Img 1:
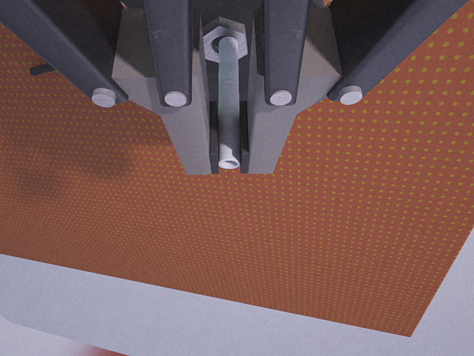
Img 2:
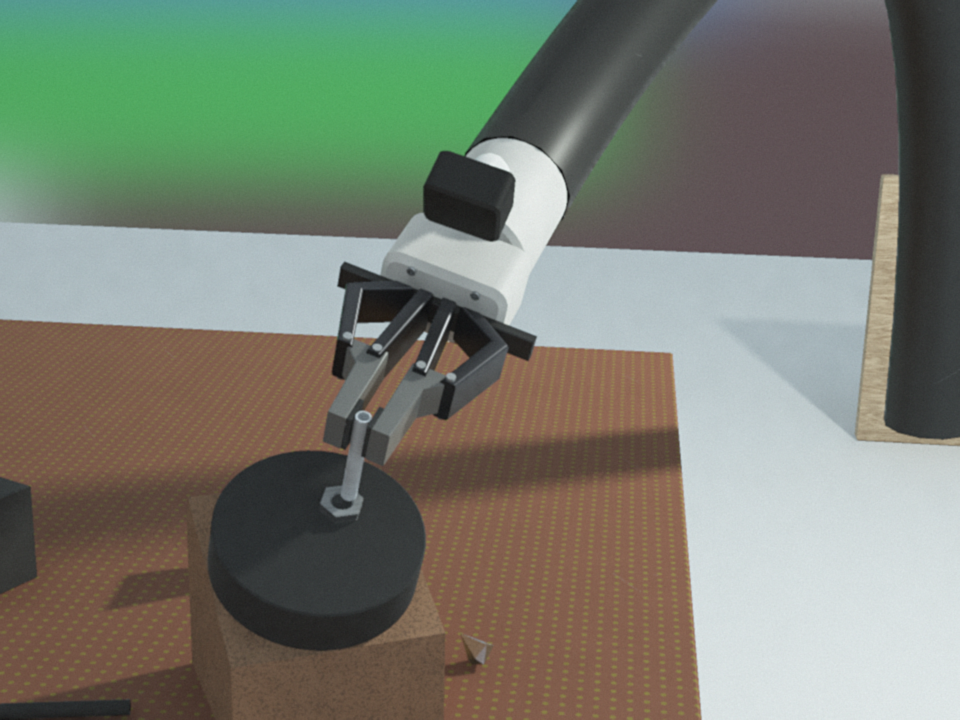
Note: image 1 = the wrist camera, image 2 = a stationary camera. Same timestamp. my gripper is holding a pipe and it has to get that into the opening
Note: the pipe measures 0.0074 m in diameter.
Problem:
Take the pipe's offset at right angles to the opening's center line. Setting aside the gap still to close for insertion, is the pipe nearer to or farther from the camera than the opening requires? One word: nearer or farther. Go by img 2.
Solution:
farther
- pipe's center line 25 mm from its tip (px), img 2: (355, 458)
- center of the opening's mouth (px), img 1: (223, 47)
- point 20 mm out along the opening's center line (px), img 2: (347, 472)
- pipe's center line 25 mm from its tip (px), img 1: (228, 96)
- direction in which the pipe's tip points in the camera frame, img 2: [-0.18, 0.72, 0.67]
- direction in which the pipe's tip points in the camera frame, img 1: [-0.02, -0.92, 0.40]
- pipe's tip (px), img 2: (348, 494)
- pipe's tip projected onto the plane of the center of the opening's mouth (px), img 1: (228, 40)
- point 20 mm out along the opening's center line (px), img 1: (224, 86)
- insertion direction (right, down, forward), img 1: [-0.02, -0.92, 0.40]
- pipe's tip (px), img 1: (228, 44)
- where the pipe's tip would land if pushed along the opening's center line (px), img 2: (348, 497)
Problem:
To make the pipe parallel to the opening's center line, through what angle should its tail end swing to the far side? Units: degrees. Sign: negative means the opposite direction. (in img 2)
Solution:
0
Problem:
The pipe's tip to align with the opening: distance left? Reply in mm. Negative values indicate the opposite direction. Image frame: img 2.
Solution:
2.7
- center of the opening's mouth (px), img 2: (341, 500)
